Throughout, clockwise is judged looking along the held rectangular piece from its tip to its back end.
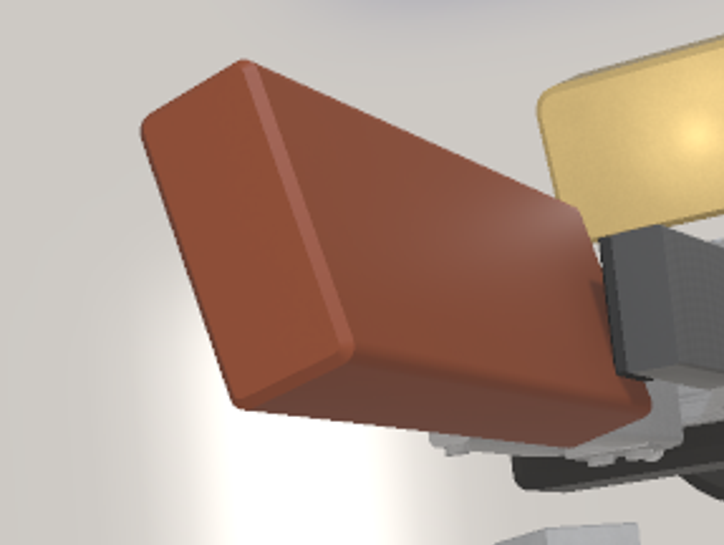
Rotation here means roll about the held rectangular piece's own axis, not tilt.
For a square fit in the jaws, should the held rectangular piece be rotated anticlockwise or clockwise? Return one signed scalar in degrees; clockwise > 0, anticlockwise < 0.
14

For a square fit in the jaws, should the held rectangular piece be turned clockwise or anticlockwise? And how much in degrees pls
14 degrees clockwise
